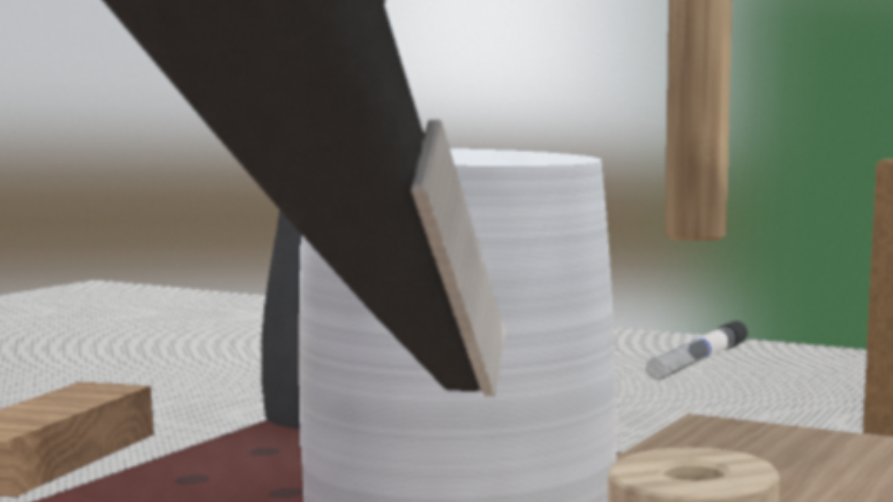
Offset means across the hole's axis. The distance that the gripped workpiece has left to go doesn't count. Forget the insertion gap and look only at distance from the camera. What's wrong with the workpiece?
Too far from the camera.
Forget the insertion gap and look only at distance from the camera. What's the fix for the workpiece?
Move it toward the camera.
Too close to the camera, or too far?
Too far.
